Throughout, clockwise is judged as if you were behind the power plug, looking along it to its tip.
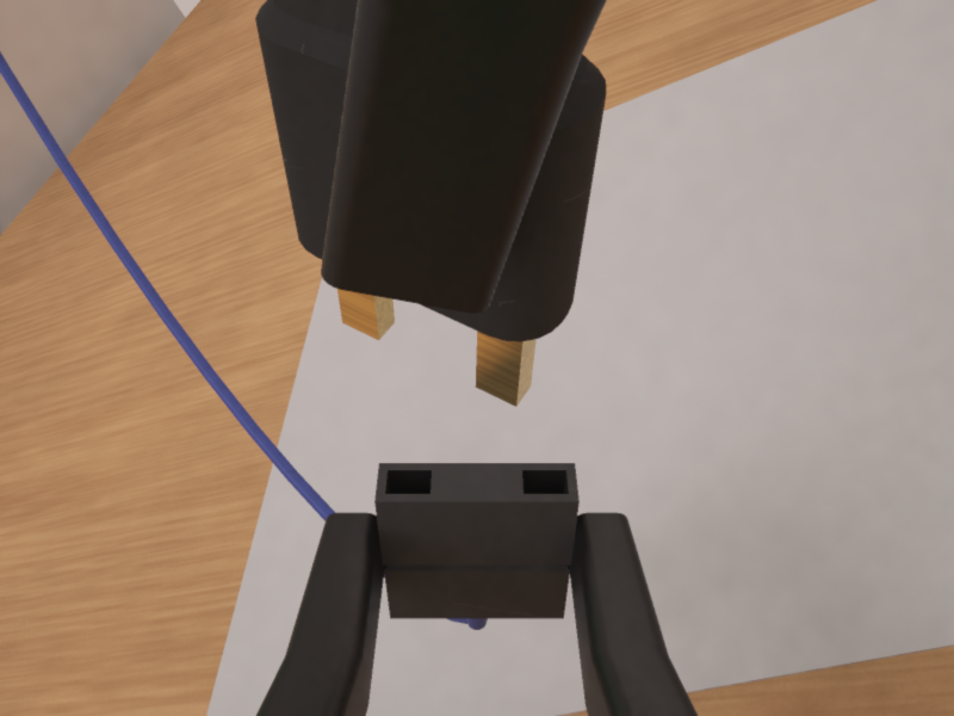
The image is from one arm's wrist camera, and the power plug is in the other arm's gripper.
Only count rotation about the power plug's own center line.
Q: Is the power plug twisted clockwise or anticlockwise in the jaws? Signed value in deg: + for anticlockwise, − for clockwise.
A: -30
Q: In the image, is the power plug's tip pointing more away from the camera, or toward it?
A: Away
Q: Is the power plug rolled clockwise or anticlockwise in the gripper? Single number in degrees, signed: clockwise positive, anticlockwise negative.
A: 30
